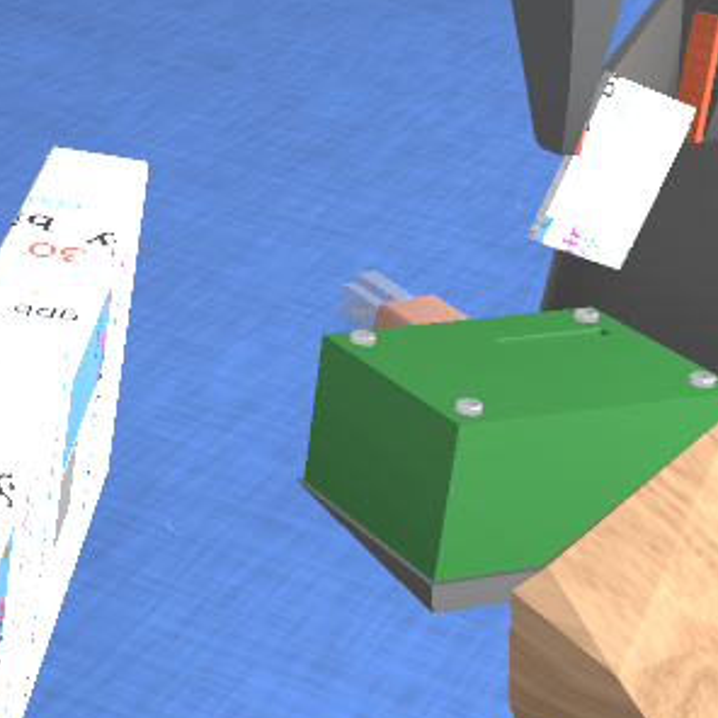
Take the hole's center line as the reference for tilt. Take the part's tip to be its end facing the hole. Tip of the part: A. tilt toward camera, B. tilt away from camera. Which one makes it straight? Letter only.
B
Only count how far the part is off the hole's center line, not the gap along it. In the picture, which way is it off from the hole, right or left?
right
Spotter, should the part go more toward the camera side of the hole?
No
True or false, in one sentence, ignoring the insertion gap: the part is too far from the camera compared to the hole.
False, it is not too far from the camera.
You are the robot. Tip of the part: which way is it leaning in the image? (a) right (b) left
b
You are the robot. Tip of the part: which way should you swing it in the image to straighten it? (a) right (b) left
a
